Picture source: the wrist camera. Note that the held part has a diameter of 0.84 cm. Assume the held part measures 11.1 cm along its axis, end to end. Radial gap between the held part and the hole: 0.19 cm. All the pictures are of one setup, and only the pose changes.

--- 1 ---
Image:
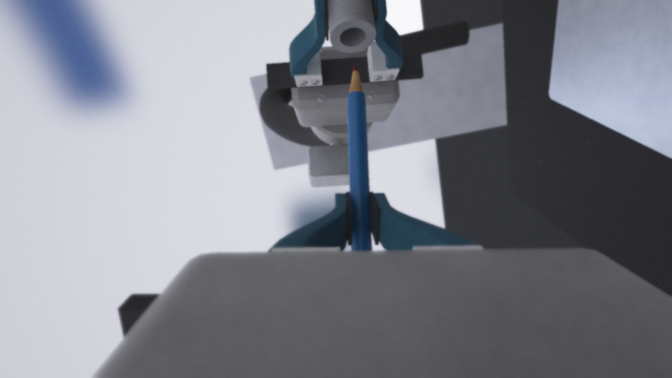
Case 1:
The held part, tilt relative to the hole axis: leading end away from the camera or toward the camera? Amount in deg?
0 degrees

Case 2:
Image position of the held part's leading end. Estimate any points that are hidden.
[355, 64]

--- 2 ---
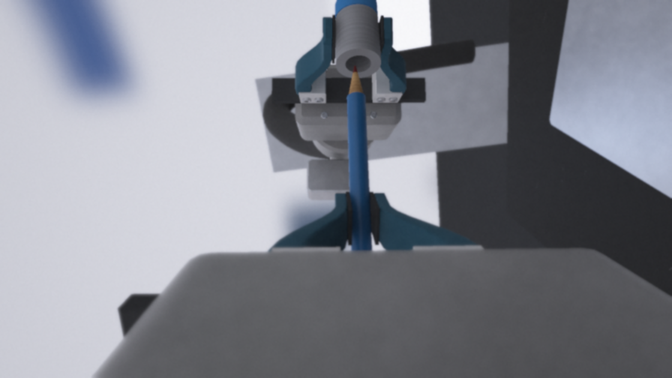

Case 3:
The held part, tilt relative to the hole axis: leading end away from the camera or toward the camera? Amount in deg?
0 degrees

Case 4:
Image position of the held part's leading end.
[355, 66]

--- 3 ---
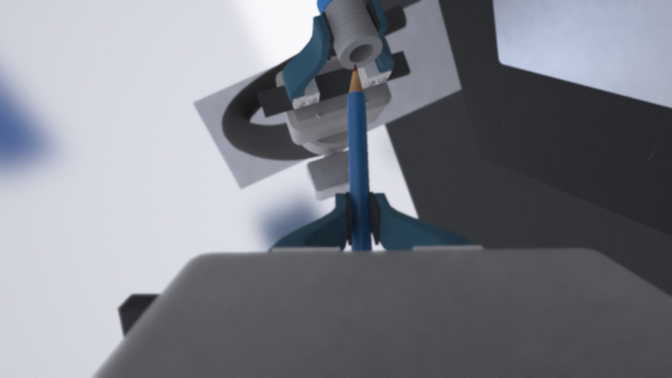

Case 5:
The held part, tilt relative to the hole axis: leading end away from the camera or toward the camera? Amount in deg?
Away, 6 degrees

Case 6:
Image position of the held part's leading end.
[355, 64]

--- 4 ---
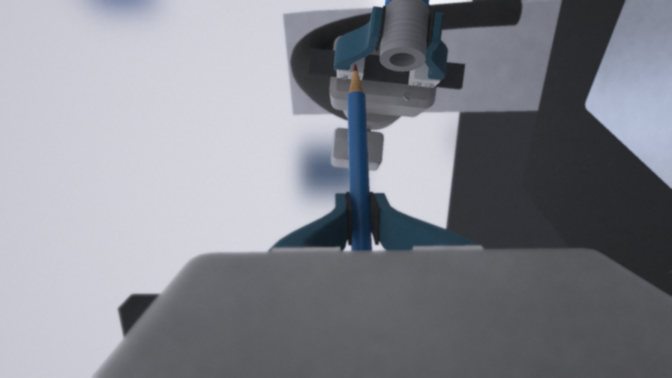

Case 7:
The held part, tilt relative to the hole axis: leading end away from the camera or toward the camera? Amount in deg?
Away, 8 degrees

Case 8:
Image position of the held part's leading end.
[355, 64]

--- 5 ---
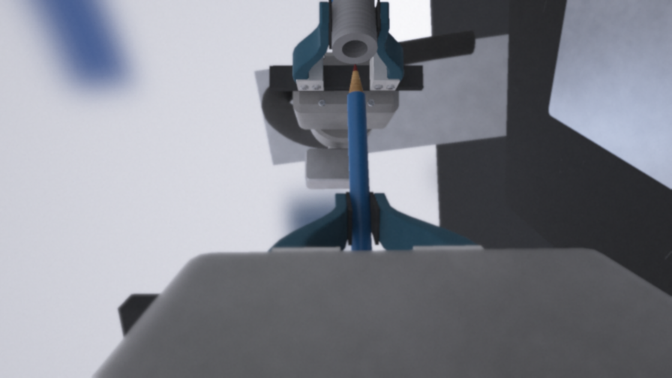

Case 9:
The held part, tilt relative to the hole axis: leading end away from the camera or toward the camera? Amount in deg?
0 degrees

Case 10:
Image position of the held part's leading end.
[355, 64]

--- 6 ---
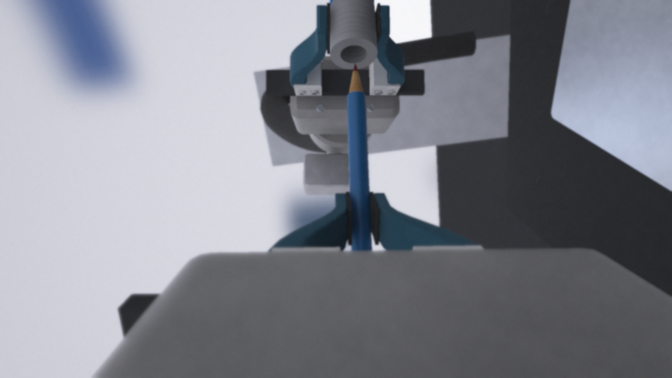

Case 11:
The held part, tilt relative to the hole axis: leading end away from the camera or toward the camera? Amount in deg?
0 degrees

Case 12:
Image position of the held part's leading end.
[355, 64]

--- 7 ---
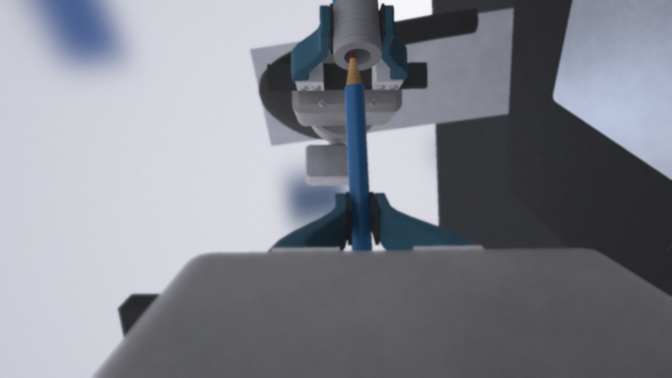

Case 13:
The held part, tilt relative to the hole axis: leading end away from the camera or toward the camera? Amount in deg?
Toward, 7 degrees

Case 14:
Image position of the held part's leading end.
[352, 49]

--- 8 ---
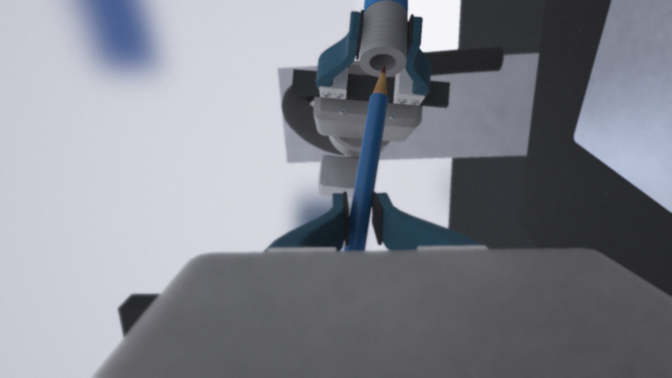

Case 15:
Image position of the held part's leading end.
[384, 66]
